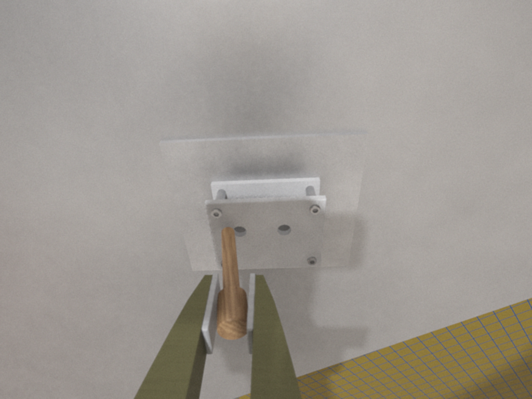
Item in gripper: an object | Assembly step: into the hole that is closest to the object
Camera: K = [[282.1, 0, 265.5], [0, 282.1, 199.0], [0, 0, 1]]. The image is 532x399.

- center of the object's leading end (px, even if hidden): [227, 231]
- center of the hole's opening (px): [239, 231]
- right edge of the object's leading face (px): [233, 232]
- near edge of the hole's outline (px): [240, 226]
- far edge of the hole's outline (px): [238, 236]
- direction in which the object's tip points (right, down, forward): [-0.15, -0.49, 0.86]
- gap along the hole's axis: 3.4 mm
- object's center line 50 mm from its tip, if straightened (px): [212, 316]
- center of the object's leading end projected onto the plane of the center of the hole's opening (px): [228, 227]
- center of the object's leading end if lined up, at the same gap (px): [239, 235]

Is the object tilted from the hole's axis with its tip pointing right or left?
left

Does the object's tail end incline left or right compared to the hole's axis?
right

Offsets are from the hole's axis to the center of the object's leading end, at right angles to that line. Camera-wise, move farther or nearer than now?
Farther

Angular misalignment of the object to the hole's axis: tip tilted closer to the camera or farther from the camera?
farther

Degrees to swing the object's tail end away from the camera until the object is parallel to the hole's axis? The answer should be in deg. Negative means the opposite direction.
4
